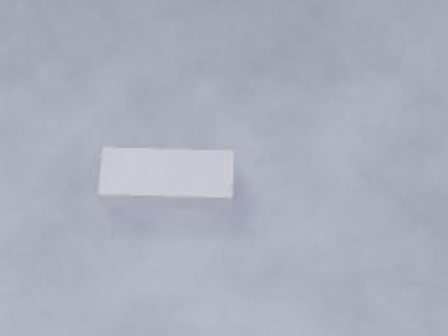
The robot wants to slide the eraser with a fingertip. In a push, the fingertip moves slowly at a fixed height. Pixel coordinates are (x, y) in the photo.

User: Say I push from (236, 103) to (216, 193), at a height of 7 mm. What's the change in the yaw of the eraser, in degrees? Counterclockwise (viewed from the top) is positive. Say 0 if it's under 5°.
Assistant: -42
